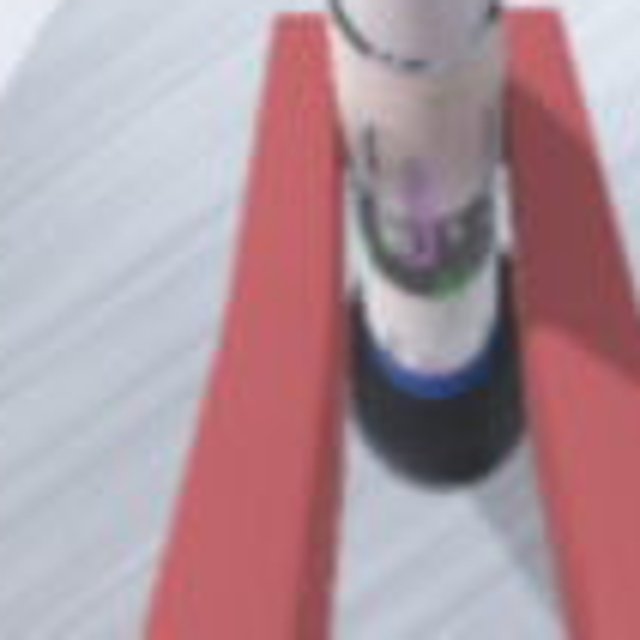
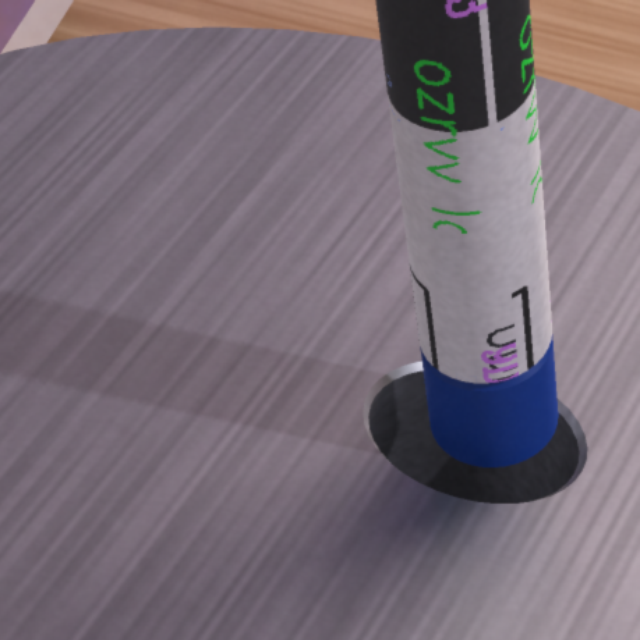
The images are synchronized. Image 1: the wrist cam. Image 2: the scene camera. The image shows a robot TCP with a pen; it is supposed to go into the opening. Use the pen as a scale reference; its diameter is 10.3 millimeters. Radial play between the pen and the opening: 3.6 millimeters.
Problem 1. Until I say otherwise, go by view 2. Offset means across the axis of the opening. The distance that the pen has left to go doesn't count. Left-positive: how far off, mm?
-1.4 mm

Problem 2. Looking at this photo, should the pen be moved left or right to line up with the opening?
It should be moved left.

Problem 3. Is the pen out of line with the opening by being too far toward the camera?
Yes

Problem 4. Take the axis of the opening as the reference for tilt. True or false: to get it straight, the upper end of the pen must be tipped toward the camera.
False

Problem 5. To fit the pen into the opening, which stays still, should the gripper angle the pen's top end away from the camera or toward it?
Angle the top end 17 degrees away from the camera.

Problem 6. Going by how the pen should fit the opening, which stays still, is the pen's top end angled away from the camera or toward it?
The top end is angled 17 degrees toward the camera.

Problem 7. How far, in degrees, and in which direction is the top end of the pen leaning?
13° to the left

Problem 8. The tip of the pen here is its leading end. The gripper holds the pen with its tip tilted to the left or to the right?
The tip is tilted to the right.

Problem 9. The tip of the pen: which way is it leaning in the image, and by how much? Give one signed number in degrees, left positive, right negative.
-13°
